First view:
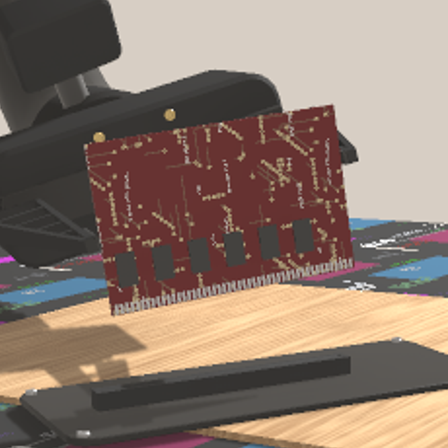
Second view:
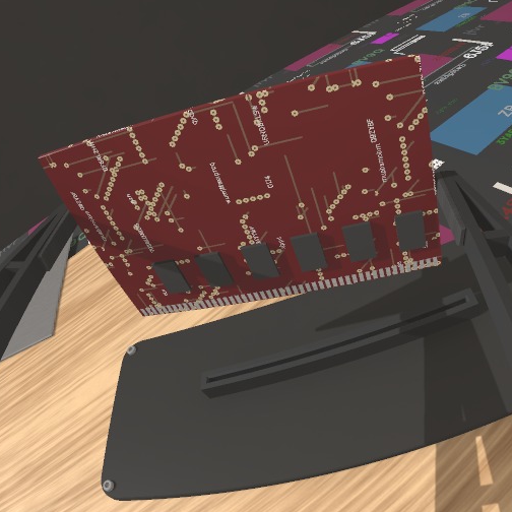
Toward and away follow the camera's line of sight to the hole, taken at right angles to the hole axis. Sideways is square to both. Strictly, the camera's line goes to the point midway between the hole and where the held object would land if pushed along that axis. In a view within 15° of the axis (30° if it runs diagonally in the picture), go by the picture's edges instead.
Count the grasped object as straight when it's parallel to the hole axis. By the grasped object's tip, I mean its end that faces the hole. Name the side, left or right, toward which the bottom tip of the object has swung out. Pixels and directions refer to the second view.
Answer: left
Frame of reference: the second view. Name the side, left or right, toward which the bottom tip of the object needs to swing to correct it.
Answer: right
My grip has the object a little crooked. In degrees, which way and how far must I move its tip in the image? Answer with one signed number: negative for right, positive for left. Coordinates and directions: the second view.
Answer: -5°
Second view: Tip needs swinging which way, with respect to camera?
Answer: Toward the camera.
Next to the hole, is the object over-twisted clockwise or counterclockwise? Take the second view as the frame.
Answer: clockwise
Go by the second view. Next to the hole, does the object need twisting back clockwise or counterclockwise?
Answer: counterclockwise
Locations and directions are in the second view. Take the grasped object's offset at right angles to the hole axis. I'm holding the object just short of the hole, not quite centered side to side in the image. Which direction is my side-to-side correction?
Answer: Rightward.
